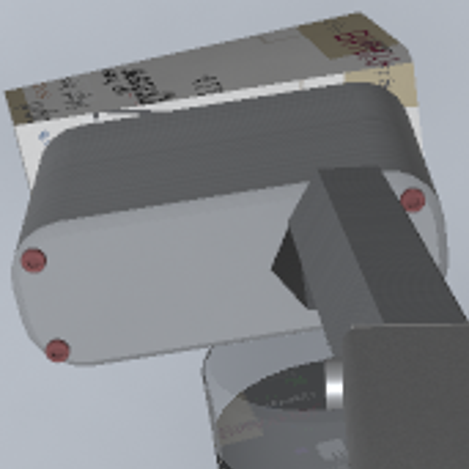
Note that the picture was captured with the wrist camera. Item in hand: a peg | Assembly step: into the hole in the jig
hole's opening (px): x=330, y=259
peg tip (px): x=348, y=218
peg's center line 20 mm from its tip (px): x=366, y=259
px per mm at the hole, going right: 5.6
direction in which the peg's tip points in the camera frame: [-0.14, -0.43, 0.89]
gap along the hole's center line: 2.4 mm
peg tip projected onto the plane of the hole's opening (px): x=346, y=212
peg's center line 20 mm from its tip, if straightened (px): x=358, y=266
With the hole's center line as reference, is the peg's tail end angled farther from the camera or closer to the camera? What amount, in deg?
3 degrees closer
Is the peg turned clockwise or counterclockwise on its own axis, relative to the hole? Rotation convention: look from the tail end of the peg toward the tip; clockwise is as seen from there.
clockwise
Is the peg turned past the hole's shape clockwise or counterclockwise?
clockwise
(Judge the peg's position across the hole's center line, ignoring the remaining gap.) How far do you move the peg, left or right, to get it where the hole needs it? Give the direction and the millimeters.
4.5 mm left
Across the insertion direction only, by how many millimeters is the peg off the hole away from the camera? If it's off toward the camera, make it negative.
-8.3 mm
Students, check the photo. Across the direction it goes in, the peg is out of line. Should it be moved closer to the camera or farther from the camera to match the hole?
Farther
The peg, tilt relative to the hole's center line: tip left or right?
left
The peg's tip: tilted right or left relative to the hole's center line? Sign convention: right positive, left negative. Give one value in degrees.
-4
